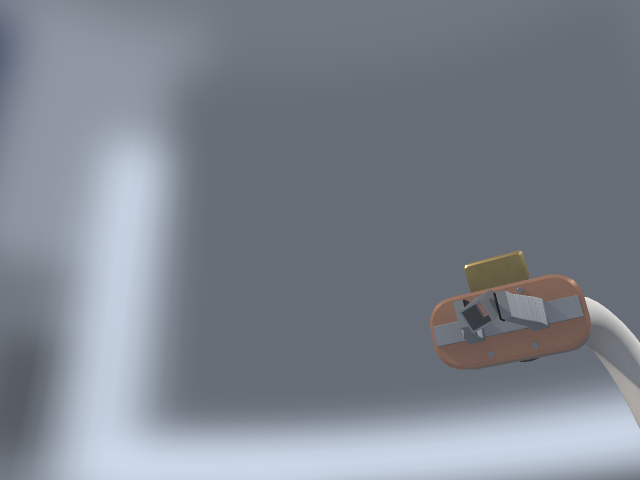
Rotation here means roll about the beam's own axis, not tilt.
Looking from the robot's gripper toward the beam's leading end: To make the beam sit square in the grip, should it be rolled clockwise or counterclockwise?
Counterclockwise
